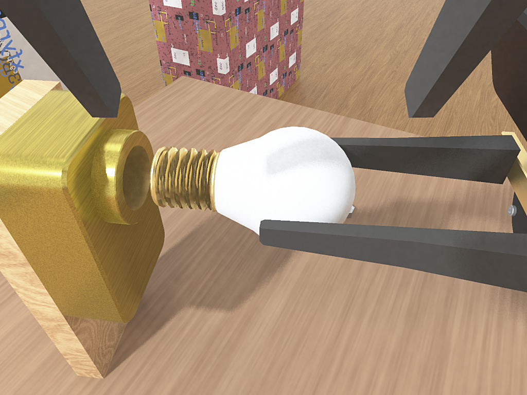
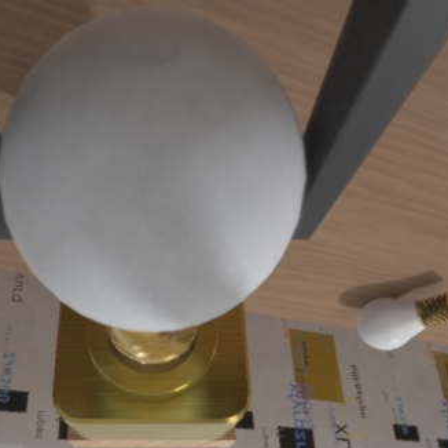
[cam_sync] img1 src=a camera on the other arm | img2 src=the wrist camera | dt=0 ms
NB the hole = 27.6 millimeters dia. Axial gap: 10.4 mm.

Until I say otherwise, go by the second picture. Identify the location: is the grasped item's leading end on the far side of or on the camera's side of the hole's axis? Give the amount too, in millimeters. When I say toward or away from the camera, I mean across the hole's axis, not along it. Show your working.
The second picture: leading end at (151, 321), hole at (152, 329)
The first picture: leading end at (160, 176), hole at (137, 177)
Let g be the gap along the axis, d the offset away from the second picture's camera, and s the offset to the right in the second picture
s ≈ -0.1 mm
In the second picture it looks 2.3 mm out along the axis: 0.38 g + 0.92 d = 2.3
In the first picture it looks 9.1 mm out along the axis: 0.92 g + 0.26 d - 0.3 s = 9.1
Solving: g = 10.4 mm, d = -1.8 mm
Final answer: Camera's side, 1.8 mm

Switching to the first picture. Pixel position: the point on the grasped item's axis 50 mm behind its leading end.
(280, 185)

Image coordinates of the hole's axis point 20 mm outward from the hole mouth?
(183, 181)

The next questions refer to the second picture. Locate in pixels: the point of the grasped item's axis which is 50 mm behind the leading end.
(151, 207)

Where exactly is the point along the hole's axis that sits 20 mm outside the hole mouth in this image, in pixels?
(152, 300)

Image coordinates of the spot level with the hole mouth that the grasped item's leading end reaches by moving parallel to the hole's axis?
(151, 335)

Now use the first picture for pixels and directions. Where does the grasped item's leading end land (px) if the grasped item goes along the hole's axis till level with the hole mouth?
(136, 174)

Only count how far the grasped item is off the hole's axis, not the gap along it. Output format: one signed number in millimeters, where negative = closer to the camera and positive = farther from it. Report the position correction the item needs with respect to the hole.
1.2

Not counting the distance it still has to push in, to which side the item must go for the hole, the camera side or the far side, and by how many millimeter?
To the far side, 1.2 mm.
